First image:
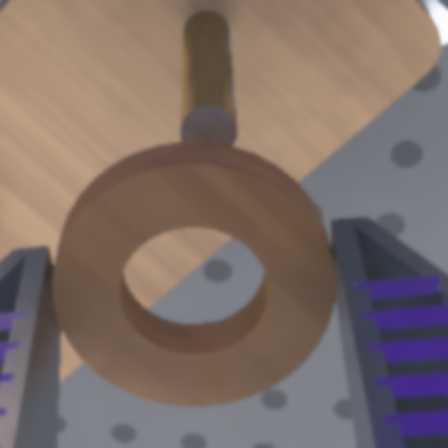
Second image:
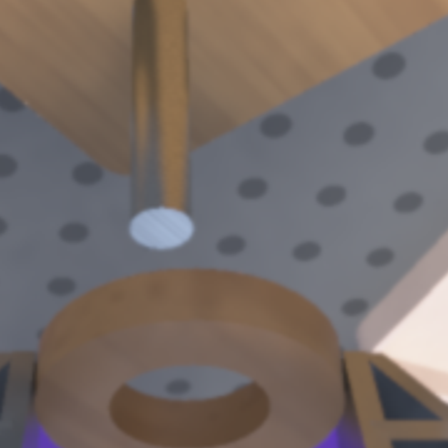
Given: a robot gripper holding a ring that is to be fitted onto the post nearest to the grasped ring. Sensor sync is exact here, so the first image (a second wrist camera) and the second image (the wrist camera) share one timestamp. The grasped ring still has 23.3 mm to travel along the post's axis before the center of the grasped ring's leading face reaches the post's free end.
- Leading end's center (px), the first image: (193, 264)
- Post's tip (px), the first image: (208, 131)
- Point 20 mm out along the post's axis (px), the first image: (210, 200)
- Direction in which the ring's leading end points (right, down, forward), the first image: [0.03, -0.48, 0.88]
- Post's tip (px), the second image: (161, 228)
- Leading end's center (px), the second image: (188, 358)
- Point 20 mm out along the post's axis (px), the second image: (162, 366)
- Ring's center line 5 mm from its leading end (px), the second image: (189, 398)
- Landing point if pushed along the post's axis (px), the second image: (184, 193)
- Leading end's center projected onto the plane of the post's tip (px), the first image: (193, 177)

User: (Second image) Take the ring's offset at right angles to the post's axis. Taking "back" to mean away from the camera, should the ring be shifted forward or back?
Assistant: back

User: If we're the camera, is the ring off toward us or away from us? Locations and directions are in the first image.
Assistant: away from us

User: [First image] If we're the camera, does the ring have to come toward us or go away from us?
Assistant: toward us
